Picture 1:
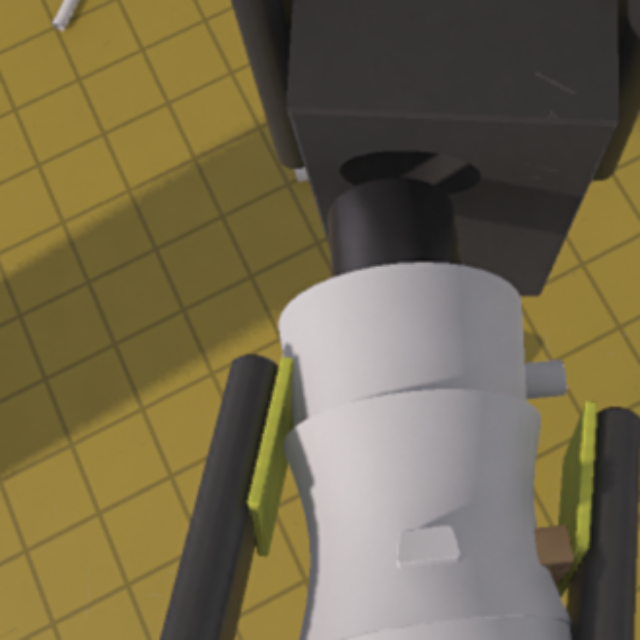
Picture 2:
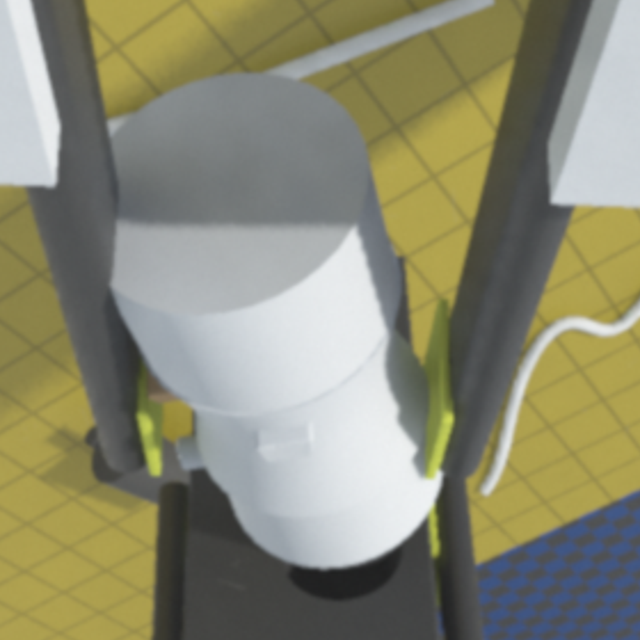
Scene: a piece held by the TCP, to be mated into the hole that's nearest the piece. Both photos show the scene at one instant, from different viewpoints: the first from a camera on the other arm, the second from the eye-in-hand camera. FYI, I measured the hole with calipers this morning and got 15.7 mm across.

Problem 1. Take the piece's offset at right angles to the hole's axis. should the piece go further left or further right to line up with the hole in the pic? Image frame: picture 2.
further left

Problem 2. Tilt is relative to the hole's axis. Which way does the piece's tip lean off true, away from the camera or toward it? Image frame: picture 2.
Away

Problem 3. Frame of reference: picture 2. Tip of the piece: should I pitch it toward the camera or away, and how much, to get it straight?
Toward, 12°

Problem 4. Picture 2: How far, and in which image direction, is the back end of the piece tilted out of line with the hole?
8° to the left

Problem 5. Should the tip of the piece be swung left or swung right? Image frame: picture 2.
It should be swung left.

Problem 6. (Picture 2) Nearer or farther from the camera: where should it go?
nearer

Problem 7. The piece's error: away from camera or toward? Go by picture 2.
Away from the camera.

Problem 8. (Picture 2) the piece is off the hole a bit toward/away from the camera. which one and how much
away, 2.4 mm
